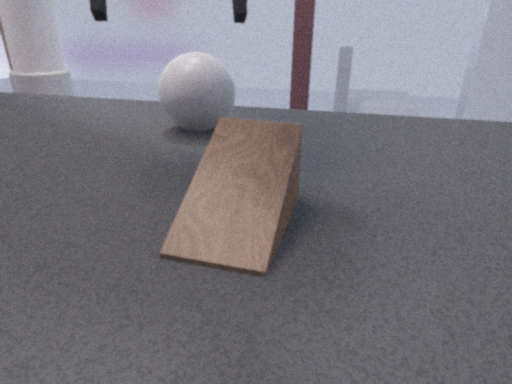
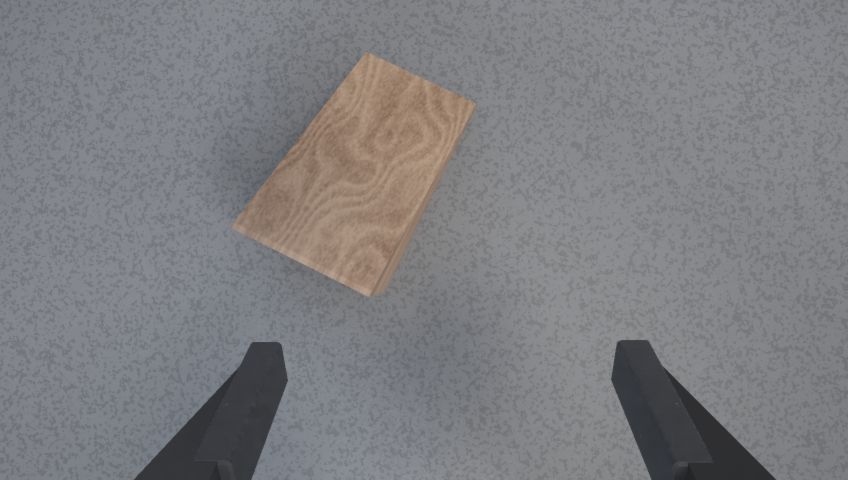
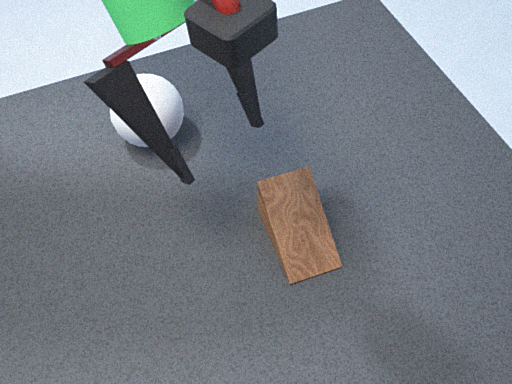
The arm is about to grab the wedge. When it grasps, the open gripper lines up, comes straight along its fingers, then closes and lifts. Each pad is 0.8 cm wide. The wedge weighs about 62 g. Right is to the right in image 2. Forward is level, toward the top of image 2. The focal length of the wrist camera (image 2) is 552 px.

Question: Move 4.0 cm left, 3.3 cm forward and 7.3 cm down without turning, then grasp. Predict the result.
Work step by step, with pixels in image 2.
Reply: Open fingertips: [234, 232] and [431, 230]
Their height above the table: 2.7 cm
Way in: clear.
The fingers overlap it by 2.5 cm from their tips.
Width at the pads: 5.6 cm
Once gripped, the pads press on it about 15° from head-on.
Weight: about 62 g
Center of mass: [356, 192]
The pads can hold that.
Answer: It's held firmly, and lifts cleanly.

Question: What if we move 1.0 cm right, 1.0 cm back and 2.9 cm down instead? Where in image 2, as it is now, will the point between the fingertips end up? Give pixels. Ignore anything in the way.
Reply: [484, 383]

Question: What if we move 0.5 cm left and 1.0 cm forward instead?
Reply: [424, 312]

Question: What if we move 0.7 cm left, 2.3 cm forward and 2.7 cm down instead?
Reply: [418, 256]

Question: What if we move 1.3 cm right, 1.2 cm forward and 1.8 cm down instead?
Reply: [498, 300]

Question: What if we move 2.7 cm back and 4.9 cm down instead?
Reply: [447, 424]

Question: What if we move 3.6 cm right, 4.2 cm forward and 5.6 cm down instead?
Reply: [559, 199]

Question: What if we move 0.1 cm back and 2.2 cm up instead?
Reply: [447, 387]
